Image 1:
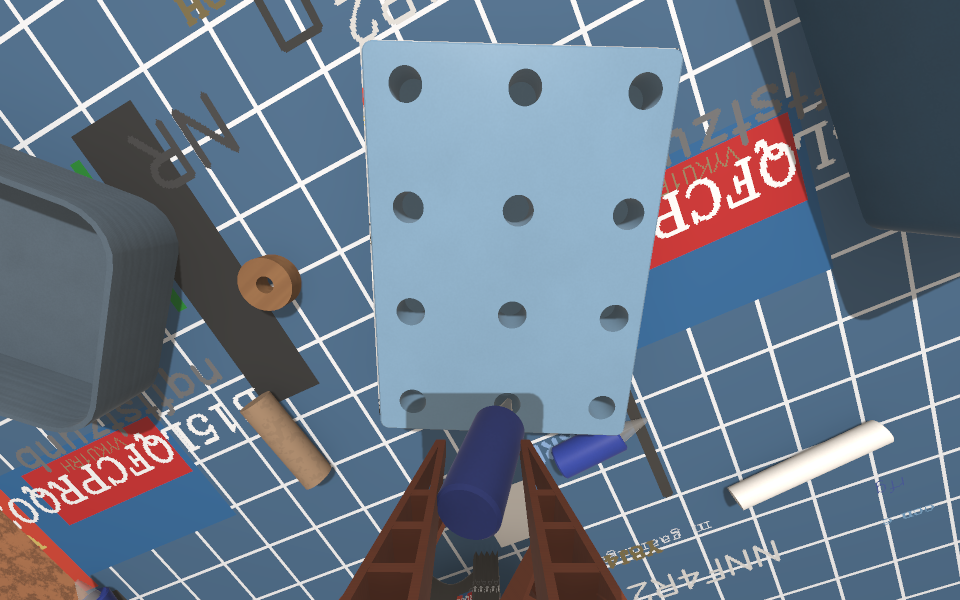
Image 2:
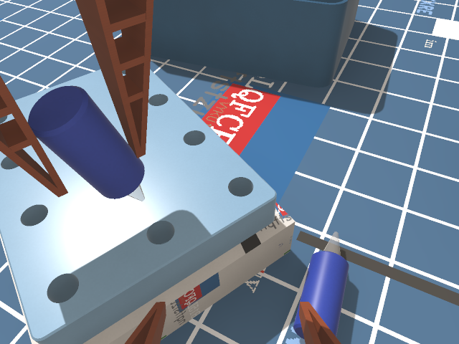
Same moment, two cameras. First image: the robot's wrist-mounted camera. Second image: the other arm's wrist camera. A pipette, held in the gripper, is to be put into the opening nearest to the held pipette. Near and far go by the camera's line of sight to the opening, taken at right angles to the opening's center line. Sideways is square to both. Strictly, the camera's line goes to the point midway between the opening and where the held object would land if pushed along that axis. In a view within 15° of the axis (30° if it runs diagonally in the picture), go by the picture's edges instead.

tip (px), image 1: x=508, y=400
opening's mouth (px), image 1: x=507, y=404
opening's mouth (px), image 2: x=160, y=232
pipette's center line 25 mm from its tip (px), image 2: x=109, y=164
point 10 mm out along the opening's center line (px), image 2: x=155, y=217
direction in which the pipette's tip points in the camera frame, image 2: [0.23, 0.51, 0.83]
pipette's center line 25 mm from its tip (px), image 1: x=493, y=443
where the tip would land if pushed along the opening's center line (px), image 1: x=507, y=384
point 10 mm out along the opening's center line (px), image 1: x=508, y=418
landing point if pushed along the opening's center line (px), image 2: x=149, y=217
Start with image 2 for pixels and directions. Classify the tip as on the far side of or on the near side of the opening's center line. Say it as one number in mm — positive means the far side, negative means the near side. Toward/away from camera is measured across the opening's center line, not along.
+9
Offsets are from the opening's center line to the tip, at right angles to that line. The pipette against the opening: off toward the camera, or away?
away
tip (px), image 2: x=142, y=198
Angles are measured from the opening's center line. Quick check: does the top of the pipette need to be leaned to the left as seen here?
No.
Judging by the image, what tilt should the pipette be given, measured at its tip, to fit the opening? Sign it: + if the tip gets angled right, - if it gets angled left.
-14°
